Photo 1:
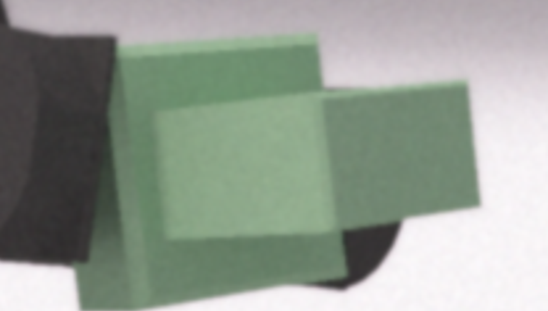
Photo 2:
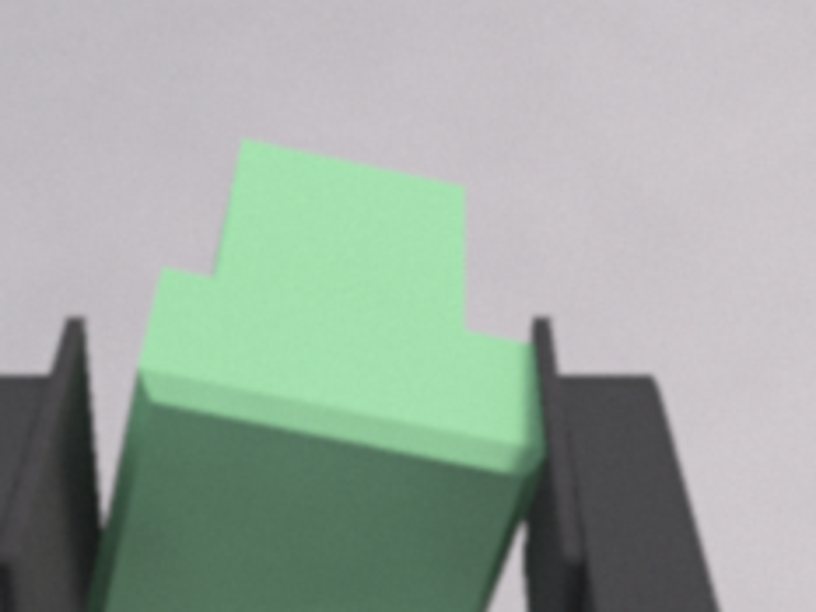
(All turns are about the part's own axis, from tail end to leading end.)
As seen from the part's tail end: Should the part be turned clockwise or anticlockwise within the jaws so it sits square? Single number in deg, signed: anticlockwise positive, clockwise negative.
+13
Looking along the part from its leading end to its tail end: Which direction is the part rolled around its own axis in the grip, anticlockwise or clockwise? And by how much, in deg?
Anticlockwise, 13°
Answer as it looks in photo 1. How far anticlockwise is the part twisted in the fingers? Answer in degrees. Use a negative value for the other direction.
+13
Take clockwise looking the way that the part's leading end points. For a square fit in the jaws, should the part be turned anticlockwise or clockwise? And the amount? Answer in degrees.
Anticlockwise, 13°
